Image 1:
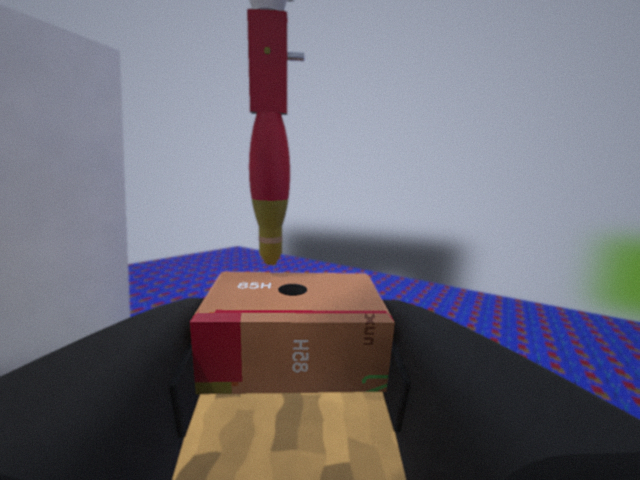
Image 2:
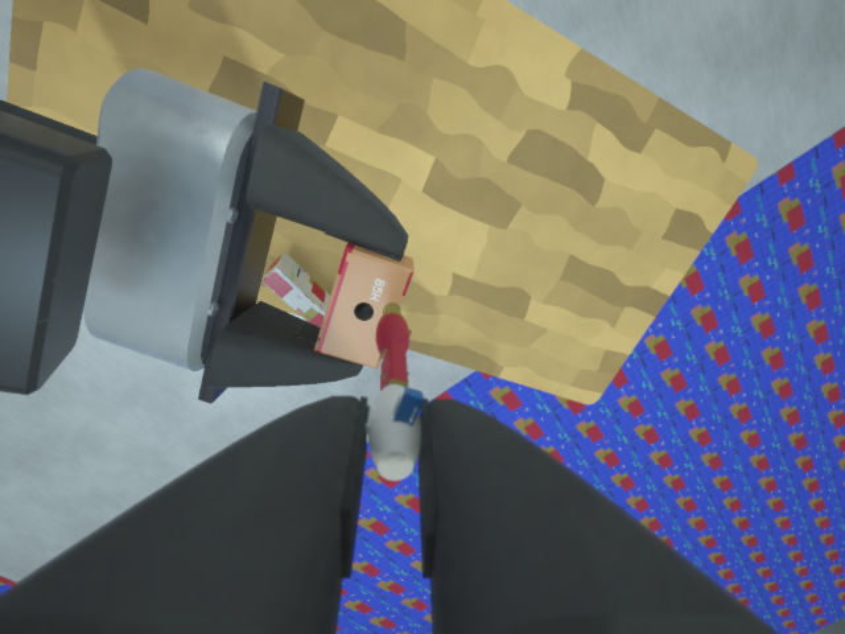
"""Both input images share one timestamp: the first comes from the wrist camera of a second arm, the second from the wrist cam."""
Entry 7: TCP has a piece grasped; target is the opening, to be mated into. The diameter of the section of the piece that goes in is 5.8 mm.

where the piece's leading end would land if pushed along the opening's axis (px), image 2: (392, 304)
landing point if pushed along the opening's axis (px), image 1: (270, 275)
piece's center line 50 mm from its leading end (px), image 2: (393, 384)
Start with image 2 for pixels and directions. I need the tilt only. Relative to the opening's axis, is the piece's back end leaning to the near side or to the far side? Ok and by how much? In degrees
0 degrees
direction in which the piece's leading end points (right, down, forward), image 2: [-0.08, -0.37, 0.93]
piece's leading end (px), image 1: (270, 263)
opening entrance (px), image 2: (363, 311)
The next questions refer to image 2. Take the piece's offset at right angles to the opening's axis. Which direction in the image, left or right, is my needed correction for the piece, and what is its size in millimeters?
Left, 9.3 mm
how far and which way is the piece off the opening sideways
9.3 mm right
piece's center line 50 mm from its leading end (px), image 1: (268, 42)
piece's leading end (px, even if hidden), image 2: (391, 307)
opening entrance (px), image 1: (292, 289)
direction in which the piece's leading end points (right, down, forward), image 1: [-0.03, 0.97, 0.25]
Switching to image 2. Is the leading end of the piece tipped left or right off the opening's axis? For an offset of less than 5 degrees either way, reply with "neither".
neither
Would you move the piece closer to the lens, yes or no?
No
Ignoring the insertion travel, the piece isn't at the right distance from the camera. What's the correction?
Move it farther from the camera.
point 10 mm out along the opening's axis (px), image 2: (361, 322)
